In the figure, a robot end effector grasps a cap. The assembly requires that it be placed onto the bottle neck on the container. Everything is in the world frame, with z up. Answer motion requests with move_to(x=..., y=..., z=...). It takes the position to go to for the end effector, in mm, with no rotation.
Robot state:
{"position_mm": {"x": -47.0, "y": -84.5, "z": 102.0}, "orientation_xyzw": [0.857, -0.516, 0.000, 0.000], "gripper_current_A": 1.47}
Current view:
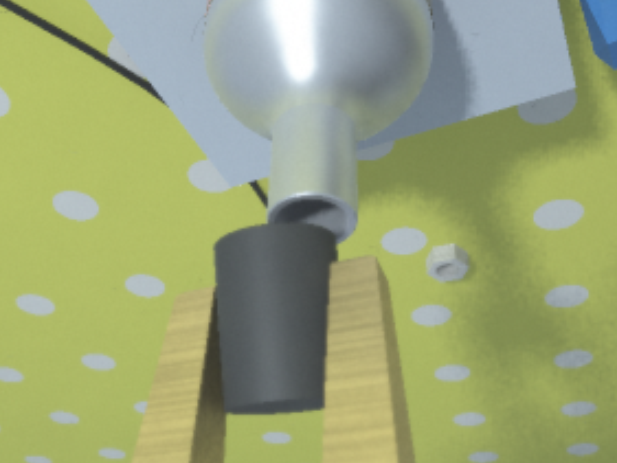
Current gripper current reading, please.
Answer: 1.47 A

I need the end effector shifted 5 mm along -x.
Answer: move_to(x=-52.0, y=-84.5, z=102.0)
